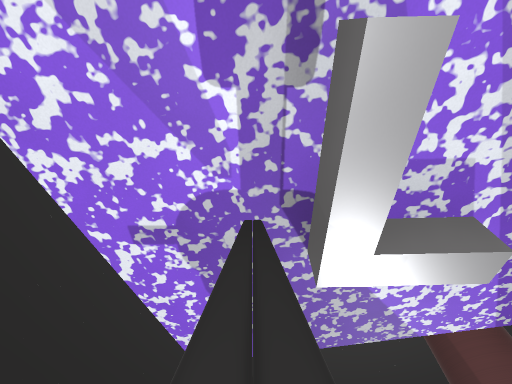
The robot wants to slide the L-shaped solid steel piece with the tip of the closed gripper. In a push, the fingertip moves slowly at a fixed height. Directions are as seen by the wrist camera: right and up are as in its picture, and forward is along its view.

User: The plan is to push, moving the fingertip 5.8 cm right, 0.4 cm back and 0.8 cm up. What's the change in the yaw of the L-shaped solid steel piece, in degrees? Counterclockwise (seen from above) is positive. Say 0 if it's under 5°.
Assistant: 0
